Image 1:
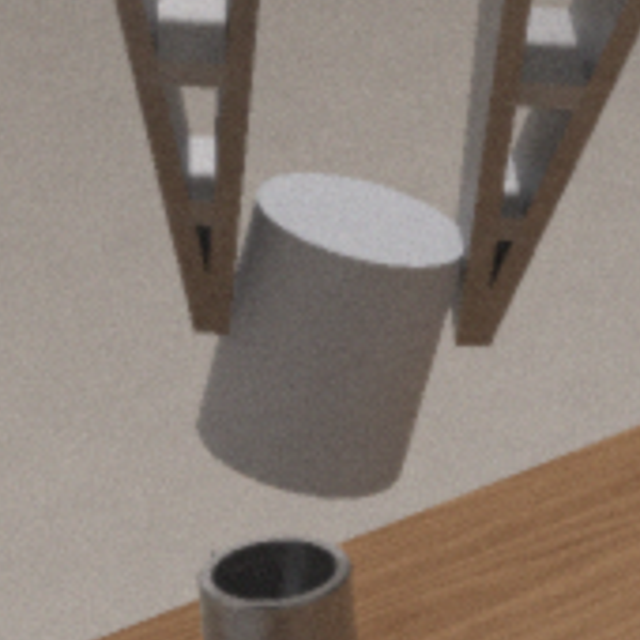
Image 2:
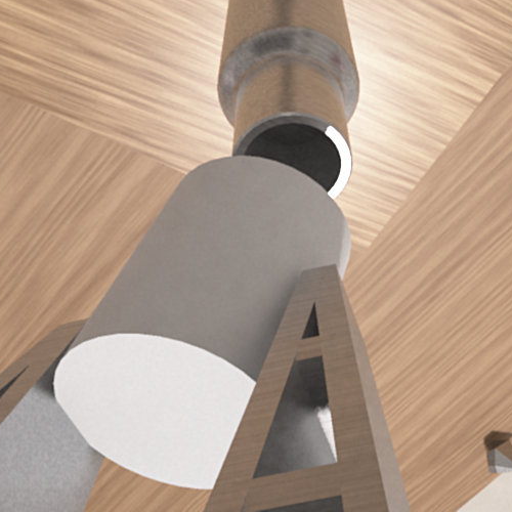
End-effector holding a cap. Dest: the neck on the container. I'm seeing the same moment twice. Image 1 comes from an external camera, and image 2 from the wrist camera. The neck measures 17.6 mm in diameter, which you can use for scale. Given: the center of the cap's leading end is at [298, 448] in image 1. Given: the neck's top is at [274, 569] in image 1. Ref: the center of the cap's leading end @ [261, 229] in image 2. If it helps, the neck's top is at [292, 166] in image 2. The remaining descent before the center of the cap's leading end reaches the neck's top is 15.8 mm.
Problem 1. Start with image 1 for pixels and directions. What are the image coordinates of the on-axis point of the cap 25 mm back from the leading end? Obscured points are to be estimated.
[354, 246]
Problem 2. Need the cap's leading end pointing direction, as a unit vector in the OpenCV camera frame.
[-0.27, 0.91, 0.30]
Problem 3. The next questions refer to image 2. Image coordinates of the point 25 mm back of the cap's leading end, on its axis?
[183, 389]
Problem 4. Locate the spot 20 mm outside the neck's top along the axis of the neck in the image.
[295, 250]
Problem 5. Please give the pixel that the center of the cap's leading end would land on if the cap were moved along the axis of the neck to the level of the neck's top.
[263, 164]
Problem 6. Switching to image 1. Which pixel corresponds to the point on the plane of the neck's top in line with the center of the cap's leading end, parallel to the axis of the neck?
[308, 573]
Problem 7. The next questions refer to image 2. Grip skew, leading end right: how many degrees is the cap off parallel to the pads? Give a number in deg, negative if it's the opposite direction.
10
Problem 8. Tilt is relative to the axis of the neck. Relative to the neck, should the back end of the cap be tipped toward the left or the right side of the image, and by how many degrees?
Toward the right side, 17 degrees
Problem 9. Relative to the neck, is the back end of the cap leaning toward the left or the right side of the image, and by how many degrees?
Toward the left side, 17 degrees
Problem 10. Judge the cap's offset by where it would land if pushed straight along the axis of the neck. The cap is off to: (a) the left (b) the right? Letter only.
a
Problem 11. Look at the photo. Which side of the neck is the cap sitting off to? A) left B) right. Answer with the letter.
A
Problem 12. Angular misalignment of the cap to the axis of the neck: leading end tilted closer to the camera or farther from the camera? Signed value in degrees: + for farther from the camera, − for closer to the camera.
-6
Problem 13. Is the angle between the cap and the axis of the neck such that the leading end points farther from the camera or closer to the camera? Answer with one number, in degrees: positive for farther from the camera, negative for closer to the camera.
-6
